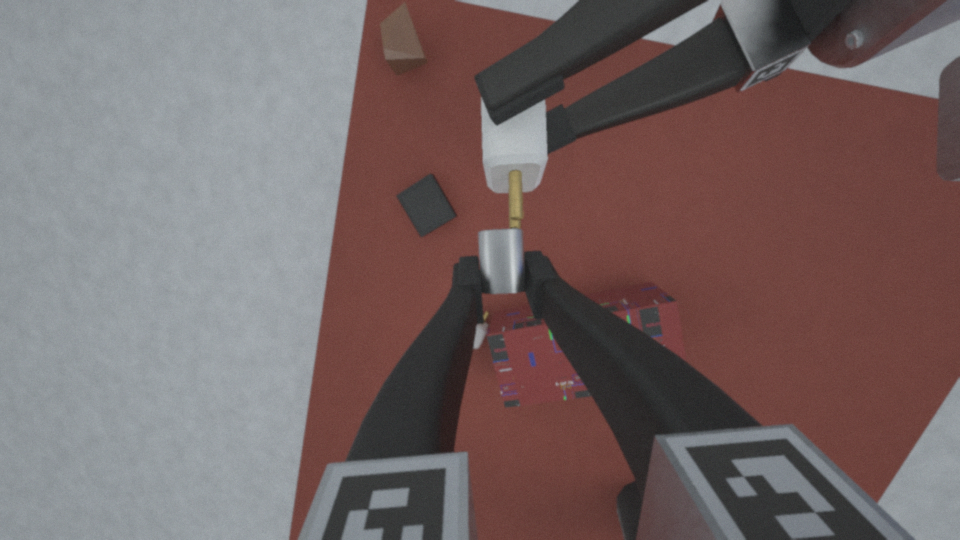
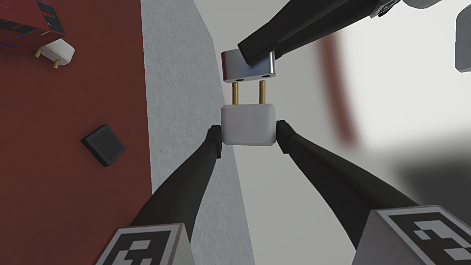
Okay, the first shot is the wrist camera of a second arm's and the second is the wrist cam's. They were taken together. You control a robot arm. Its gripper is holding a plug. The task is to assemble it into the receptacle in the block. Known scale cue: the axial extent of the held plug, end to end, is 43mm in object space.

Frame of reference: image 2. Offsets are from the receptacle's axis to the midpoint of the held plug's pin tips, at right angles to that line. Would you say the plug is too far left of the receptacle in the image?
Yes
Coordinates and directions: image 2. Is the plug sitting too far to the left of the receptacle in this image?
Yes
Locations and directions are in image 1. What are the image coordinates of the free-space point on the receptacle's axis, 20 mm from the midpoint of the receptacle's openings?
(498, 175)
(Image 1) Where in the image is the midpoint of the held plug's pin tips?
(516, 224)
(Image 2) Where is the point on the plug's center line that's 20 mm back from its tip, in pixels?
(248, 110)
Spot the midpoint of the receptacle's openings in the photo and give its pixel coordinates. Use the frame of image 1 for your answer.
(501, 233)
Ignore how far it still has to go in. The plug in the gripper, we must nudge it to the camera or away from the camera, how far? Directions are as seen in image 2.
Away from the camera, 4.9 mm.
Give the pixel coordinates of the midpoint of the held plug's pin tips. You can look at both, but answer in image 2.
(248, 81)
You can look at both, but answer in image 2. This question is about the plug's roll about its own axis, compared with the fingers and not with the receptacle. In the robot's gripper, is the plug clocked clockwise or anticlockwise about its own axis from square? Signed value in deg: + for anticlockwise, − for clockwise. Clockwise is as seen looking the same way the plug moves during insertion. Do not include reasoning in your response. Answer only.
14.9
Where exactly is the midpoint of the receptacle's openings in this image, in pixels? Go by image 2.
(252, 78)
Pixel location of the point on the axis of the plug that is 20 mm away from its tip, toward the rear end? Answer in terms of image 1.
(514, 168)
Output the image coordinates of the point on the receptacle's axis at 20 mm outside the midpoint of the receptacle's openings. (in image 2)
(254, 106)
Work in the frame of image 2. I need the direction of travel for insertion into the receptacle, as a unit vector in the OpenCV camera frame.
[-0.08, -0.99, -0.09]
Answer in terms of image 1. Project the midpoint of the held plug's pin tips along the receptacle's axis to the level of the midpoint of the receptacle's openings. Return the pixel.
(516, 233)
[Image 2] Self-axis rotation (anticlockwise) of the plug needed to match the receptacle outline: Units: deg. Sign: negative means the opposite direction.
0.6
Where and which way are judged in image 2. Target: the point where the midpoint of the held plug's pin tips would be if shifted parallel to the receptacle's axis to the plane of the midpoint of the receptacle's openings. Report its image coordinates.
(248, 77)
